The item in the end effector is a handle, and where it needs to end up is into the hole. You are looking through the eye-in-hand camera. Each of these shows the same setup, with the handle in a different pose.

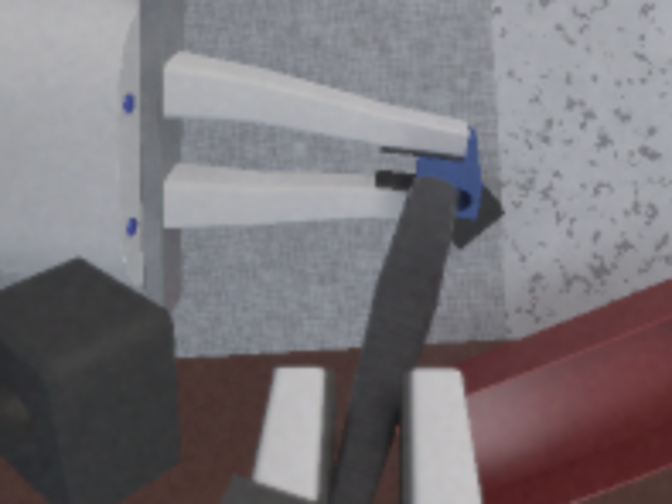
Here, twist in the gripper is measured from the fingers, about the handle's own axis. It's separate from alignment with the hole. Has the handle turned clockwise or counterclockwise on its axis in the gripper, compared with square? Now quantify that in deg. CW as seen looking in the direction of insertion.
clockwise, 15°
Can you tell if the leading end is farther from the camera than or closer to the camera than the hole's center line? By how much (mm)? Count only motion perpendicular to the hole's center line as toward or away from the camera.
closer, 5.8 mm
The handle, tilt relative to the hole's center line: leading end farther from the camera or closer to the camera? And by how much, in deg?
closer, 1°
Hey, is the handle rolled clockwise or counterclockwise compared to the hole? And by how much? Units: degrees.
clockwise, 9°
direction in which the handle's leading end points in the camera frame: [0.16, -0.55, 0.82]

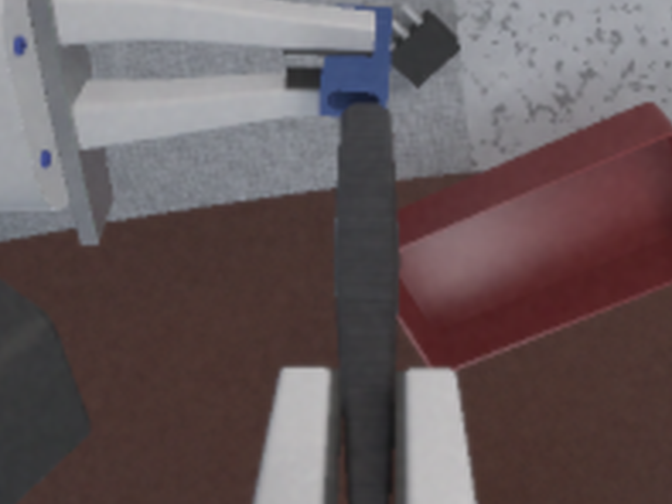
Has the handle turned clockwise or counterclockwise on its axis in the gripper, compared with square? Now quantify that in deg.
0°
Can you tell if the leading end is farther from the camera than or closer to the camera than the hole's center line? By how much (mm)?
closer, 3.0 mm
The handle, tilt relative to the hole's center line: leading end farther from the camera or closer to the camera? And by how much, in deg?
farther, 2°
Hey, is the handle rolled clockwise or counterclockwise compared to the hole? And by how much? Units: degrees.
counterclockwise, 3°
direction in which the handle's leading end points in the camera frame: [-0.03, -0.72, 0.69]

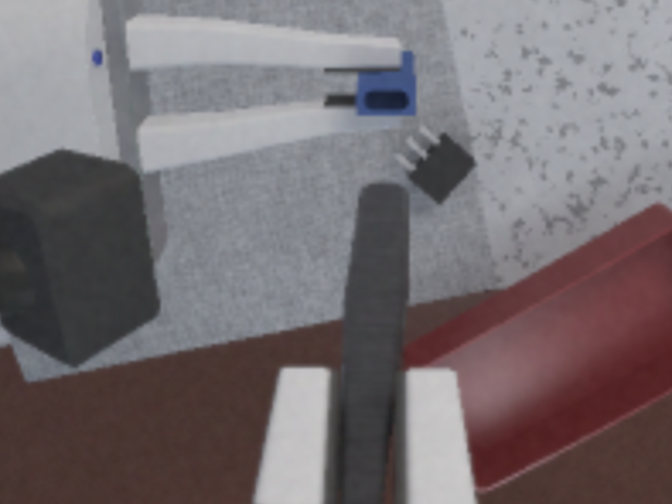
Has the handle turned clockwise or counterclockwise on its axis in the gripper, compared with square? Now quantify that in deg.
0°
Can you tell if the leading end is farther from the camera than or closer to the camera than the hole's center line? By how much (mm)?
farther, 12.3 mm
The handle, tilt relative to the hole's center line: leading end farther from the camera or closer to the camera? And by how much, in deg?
0°
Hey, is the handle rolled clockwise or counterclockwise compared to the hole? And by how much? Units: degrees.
clockwise, 1°
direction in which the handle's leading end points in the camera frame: [0.02, -0.54, 0.84]

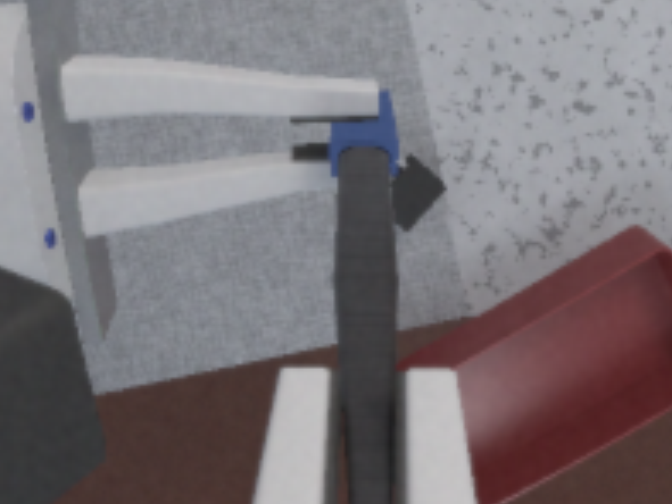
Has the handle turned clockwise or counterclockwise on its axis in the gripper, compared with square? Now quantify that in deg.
0°
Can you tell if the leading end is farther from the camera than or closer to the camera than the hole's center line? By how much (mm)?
closer, 2.0 mm
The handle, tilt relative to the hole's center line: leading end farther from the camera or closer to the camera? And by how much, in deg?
closer, 6°
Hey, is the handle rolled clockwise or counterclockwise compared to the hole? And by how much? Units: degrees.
0°
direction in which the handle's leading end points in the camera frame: [-0.04, -0.62, 0.78]

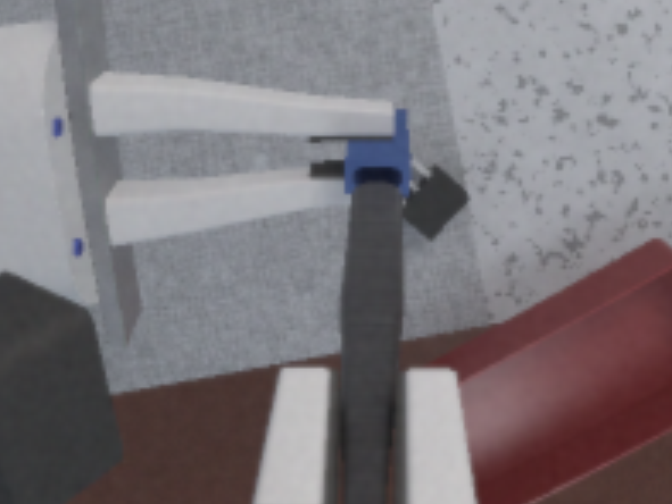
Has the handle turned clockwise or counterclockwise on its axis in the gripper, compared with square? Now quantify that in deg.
0°
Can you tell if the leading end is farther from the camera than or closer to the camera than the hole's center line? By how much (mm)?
0.0 mm
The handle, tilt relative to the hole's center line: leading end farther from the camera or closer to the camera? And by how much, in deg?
0°
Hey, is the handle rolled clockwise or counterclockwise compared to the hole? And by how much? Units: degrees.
0°
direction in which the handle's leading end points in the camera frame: [0.00, -0.54, 0.84]

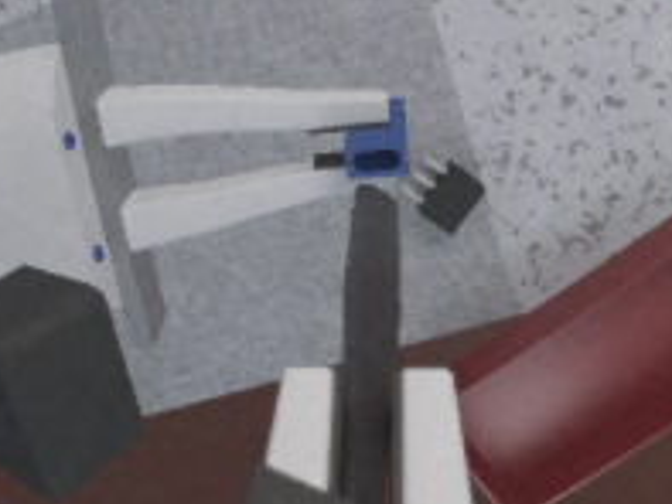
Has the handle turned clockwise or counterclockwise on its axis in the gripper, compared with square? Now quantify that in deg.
clockwise, 31°
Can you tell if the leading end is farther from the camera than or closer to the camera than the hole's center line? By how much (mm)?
farther, 2.7 mm
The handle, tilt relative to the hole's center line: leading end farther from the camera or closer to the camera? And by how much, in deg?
0°
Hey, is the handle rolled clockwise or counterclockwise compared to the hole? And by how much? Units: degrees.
clockwise, 36°
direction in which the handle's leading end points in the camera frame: [0.00, -0.52, 0.85]

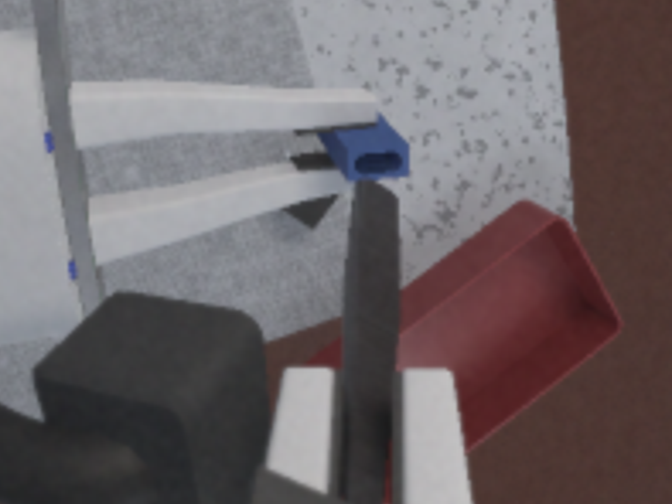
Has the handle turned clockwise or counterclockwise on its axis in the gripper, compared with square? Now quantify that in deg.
clockwise, 30°
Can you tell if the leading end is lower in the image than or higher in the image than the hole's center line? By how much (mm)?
lower, 1.5 mm
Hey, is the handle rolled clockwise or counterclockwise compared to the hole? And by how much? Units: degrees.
clockwise, 30°
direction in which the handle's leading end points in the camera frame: [0.00, -0.54, 0.84]

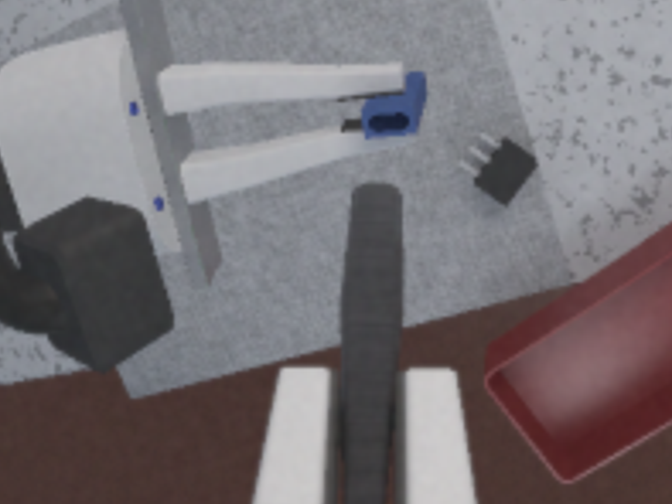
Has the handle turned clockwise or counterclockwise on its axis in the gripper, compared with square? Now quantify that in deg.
0°
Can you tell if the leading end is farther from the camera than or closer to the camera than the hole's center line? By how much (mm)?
closer, 1.7 mm
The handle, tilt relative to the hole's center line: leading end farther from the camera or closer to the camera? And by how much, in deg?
farther, 2°
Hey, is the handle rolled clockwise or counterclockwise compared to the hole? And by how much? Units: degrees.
clockwise, 9°
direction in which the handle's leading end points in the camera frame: [0.00, -0.54, 0.84]
